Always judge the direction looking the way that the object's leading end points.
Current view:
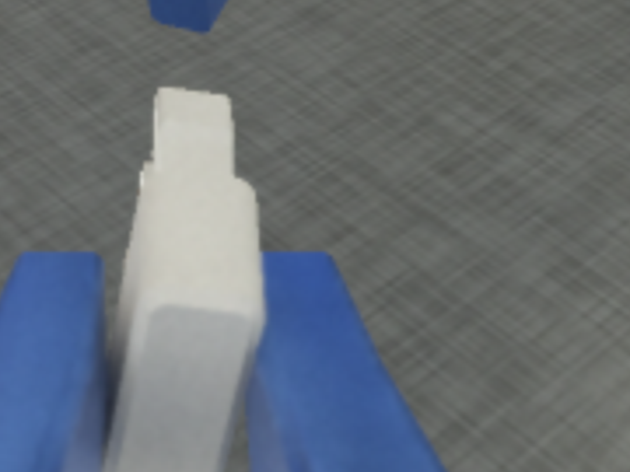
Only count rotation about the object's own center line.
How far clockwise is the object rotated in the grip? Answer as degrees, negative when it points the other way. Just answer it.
+10
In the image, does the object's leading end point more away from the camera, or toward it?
away
